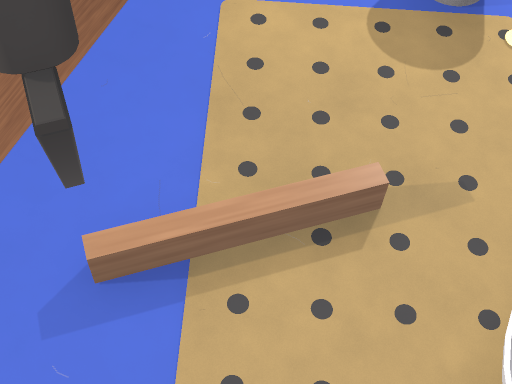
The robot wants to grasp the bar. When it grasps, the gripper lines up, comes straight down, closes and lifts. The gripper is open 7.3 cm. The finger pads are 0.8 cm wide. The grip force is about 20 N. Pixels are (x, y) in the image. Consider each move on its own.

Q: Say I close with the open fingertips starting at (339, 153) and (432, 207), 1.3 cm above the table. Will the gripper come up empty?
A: Yes.

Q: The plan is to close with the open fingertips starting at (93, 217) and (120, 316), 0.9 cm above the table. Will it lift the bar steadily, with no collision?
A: Yes.

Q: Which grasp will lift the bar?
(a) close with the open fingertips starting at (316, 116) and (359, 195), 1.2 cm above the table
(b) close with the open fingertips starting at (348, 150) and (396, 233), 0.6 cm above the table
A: (b)

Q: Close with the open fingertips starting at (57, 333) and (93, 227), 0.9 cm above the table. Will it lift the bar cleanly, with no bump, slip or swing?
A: No

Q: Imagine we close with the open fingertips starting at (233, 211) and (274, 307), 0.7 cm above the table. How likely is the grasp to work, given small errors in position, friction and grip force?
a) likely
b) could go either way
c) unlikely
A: a

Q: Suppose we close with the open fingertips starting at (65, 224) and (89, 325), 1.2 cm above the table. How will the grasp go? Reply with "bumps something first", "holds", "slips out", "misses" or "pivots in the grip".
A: misses

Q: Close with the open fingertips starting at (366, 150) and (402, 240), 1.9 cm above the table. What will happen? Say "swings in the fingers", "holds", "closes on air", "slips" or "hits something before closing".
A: holds

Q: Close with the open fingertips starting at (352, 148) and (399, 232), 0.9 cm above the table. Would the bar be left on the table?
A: No

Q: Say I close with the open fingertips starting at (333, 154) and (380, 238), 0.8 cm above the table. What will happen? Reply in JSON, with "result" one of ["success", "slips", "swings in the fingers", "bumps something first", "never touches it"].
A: {"result": "success"}
